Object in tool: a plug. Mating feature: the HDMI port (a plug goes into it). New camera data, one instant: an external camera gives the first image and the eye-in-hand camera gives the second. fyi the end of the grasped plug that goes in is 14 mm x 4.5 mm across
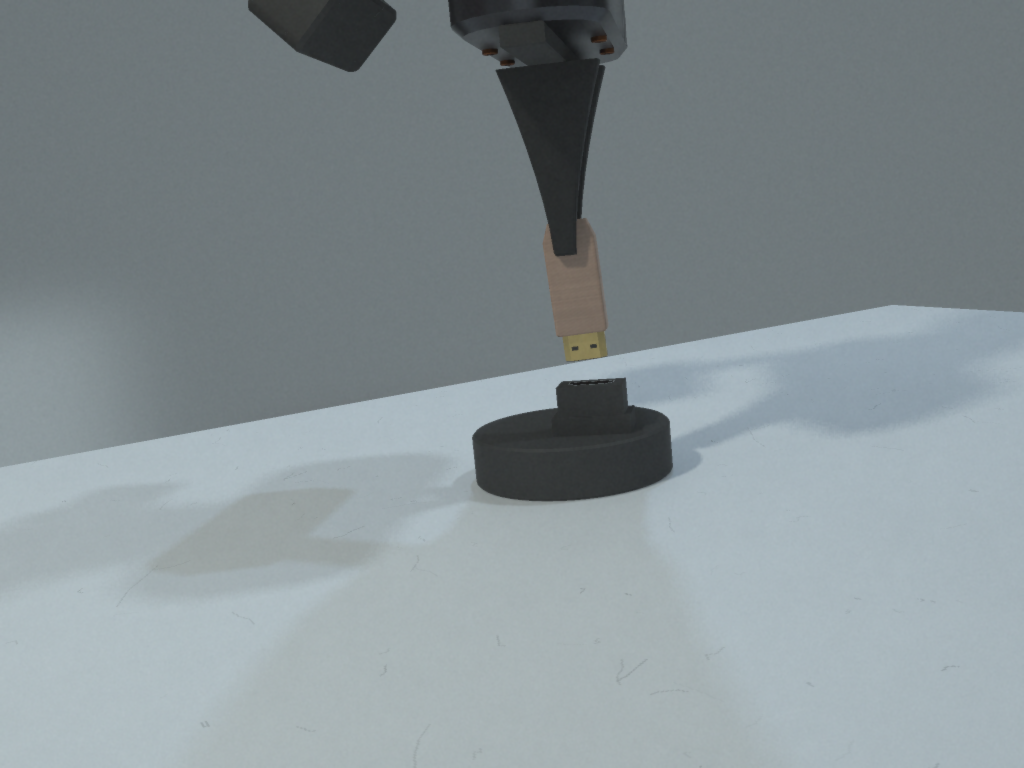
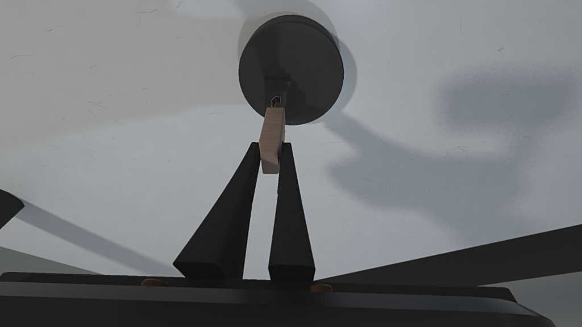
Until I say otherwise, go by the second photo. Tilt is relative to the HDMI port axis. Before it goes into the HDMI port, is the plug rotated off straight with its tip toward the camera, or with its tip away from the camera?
It's rotated with its tip away from the camera.
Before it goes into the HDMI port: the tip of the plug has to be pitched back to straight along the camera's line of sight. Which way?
Toward the lens
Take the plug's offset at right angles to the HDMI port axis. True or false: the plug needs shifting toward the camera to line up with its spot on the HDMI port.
False
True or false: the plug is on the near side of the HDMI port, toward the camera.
True
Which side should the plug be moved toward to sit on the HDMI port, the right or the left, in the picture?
left
